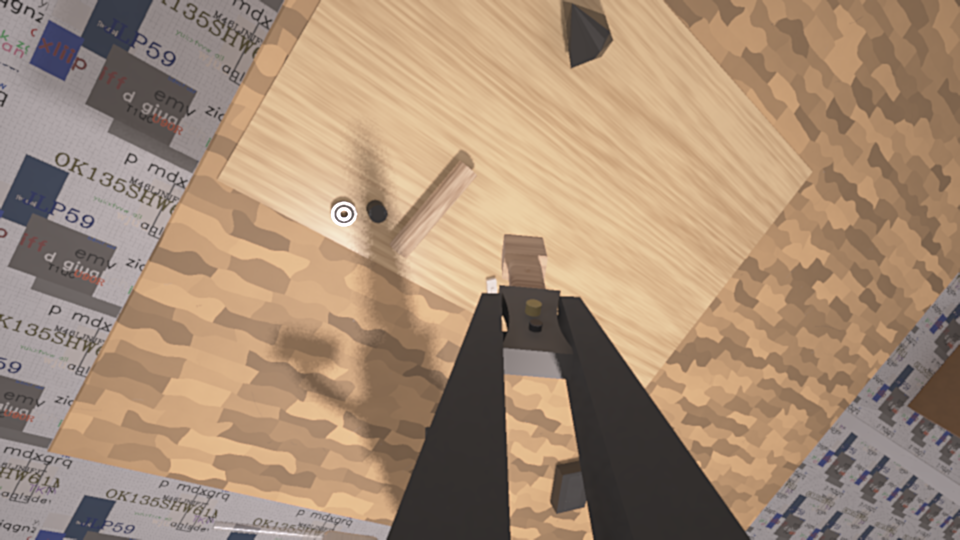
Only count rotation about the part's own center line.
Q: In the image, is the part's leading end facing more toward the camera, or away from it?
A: Away
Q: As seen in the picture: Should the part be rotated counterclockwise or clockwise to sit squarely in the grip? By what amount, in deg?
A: Counterclockwise, 3 degrees
